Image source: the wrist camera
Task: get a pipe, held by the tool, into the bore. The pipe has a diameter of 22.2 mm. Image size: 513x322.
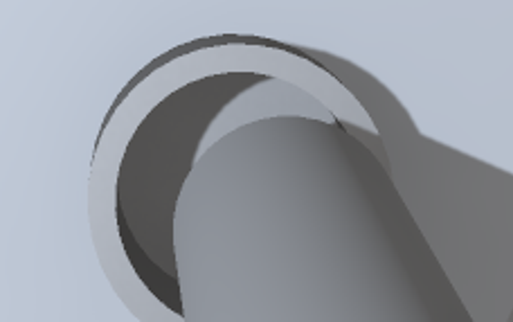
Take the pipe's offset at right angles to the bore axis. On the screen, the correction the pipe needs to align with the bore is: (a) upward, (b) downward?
(a) upward
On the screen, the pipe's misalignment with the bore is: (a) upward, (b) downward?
(b) downward
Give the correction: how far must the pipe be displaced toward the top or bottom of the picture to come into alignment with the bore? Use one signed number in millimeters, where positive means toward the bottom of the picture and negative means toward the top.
-2.1 mm
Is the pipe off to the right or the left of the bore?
It's off to the right.
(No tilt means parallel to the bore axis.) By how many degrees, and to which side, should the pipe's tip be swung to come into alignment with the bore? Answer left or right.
2 degrees, right
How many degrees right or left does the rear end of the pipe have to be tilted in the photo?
2° left.
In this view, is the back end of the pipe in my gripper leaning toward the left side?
No
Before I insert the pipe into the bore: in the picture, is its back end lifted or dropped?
Dropped
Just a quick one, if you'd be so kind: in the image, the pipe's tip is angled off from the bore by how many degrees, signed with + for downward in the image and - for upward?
-7°
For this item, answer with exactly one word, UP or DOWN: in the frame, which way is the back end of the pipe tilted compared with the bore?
DOWN
